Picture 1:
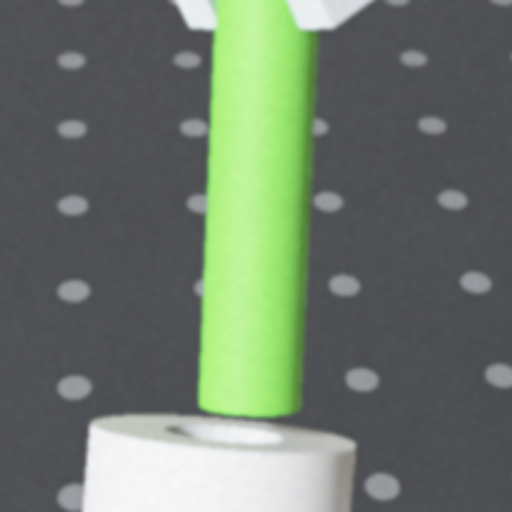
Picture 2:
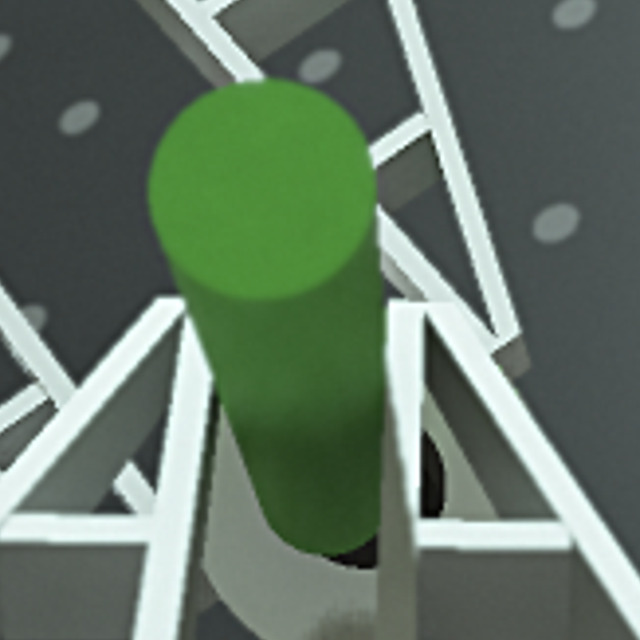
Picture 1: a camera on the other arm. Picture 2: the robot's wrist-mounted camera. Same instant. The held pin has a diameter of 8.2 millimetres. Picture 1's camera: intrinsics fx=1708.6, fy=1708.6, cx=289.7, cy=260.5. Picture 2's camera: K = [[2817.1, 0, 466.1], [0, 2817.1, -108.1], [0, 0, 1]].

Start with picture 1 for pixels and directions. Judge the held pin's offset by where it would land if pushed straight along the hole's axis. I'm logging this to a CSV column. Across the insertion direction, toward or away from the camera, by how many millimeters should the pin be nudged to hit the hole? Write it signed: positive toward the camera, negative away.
-1.3
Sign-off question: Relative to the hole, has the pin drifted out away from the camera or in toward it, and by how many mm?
In toward the camera, 1.3 mm
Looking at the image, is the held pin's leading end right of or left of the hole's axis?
right
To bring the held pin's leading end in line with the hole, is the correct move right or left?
left
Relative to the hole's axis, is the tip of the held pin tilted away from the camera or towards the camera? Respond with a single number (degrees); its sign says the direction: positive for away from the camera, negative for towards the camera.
3
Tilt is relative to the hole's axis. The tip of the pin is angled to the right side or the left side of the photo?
It is angled to the right side.
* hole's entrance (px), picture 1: (223, 433)
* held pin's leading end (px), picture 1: (250, 406)
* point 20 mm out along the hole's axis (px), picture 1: (244, 190)
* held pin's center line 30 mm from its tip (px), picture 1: (266, 35)
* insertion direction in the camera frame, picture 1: [-0.09, 1.00, 0.02]
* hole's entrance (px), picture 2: (365, 485)
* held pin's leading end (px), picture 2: (326, 485)
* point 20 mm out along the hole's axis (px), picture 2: (359, 456)
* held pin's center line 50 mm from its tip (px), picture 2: (288, 308)
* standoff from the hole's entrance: 2.5 mm
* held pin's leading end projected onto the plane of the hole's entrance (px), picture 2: (327, 489)
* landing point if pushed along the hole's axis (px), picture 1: (247, 437)
